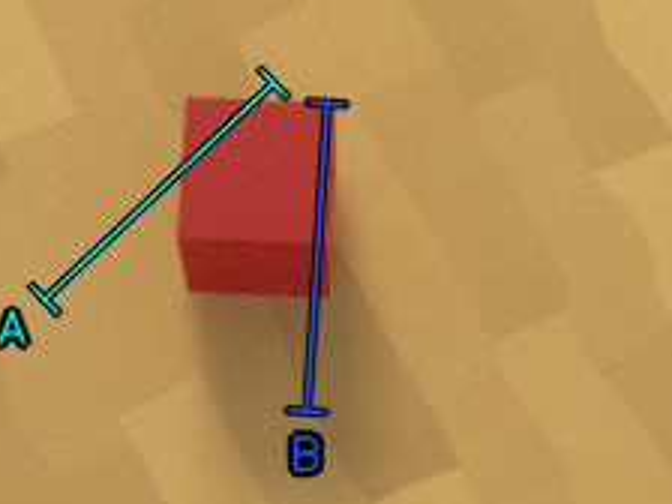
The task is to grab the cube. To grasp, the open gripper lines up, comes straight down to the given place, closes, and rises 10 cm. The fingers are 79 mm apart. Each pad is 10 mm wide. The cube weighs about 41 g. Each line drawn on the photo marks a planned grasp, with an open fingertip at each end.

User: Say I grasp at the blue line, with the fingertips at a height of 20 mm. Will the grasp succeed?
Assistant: Yes.
